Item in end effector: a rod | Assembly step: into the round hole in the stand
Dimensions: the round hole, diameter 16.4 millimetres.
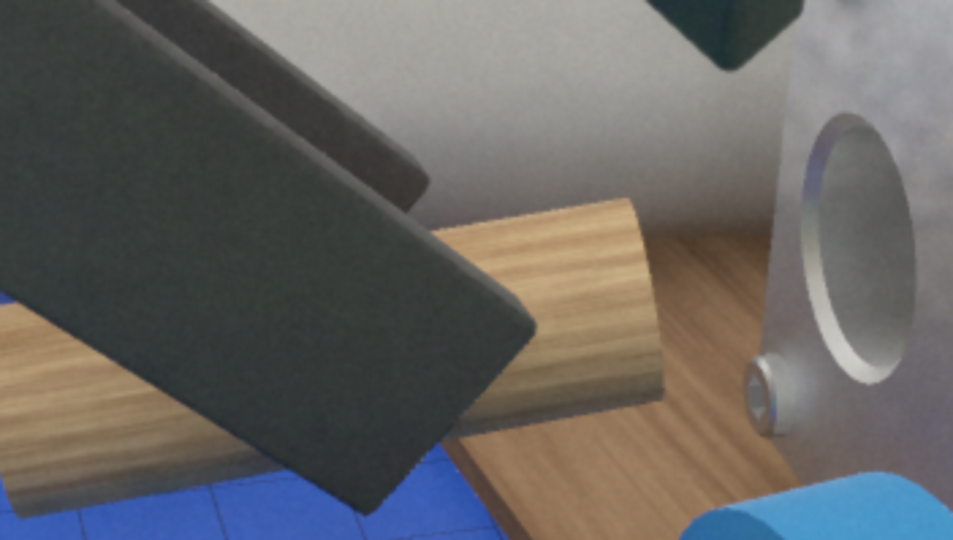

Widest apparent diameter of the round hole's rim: 243 px
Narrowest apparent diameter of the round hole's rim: 100 px
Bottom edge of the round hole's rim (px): [868, 369]
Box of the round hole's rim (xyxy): [806, 126, 909, 368]
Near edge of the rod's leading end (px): [654, 300]
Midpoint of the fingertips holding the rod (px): [393, 326]
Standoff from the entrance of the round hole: 14.4 mm
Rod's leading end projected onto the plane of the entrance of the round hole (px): [842, 278]
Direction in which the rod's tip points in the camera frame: [0.98, -0.16, 0.15]
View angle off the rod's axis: 85 deg
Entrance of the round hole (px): [855, 247]
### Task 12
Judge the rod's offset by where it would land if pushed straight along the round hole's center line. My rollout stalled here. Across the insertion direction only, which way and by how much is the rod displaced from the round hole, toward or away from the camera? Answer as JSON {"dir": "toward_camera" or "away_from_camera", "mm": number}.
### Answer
{"dir": "away_from_camera", "mm": 2.7}
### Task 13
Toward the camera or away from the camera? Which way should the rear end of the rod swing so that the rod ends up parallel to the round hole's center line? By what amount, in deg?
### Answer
Toward, 14 deg
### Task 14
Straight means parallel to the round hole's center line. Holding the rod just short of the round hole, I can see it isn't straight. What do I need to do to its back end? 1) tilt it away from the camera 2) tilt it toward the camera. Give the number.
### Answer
2
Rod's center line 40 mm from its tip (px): [25, 409]
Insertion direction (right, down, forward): [0.92, -0.05, 0.38]
